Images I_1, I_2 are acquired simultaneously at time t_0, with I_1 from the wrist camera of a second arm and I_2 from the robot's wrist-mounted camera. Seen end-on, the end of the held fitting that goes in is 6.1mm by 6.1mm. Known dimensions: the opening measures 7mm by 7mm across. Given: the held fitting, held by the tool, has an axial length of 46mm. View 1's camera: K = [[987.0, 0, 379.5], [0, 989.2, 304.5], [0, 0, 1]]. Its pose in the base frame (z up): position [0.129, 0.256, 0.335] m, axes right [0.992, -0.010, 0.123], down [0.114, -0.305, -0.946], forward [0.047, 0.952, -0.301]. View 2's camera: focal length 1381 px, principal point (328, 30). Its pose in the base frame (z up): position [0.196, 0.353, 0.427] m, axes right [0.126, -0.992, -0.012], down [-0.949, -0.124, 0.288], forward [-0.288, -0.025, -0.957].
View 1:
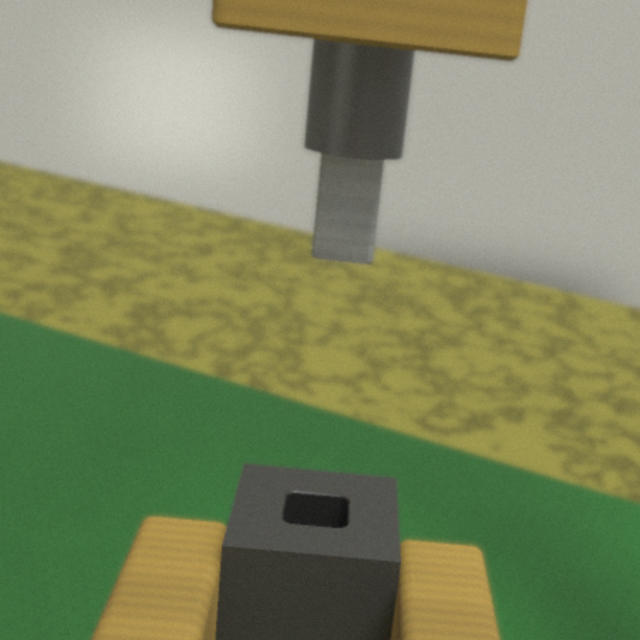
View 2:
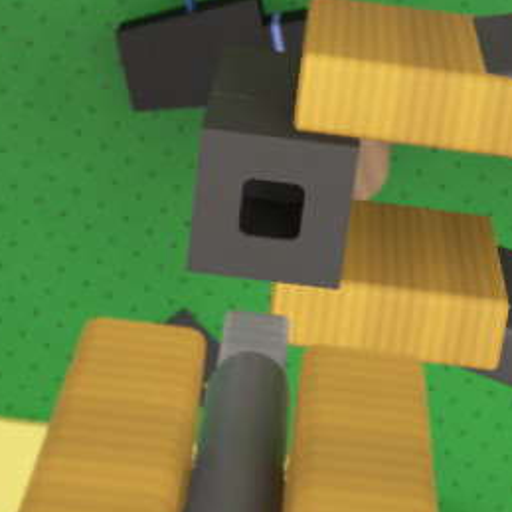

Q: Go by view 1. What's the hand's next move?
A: It's lined up and straight, so guide it straight in.
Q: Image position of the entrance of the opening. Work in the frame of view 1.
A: (316, 508)
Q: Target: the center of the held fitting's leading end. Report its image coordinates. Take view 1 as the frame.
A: (342, 254)
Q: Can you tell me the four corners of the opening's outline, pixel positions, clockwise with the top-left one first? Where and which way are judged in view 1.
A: (287, 490), (348, 496), (347, 528), (282, 522)
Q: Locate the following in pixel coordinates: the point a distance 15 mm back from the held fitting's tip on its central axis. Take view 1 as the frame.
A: (358, 104)
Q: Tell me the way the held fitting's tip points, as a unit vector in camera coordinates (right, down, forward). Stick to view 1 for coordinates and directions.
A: [-0.11, 0.95, 0.30]
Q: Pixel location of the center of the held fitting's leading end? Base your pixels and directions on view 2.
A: (255, 339)
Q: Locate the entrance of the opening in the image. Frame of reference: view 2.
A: (271, 210)
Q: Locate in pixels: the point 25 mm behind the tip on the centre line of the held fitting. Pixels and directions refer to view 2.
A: (234, 503)
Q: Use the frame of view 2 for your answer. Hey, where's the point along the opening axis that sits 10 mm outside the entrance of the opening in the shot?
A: (266, 249)
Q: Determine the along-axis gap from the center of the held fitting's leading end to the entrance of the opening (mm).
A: 29.1 mm
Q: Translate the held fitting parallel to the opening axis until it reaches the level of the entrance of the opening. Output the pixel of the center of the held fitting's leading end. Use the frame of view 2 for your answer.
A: (271, 210)
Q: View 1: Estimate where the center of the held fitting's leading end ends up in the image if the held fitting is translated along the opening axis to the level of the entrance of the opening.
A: (316, 508)
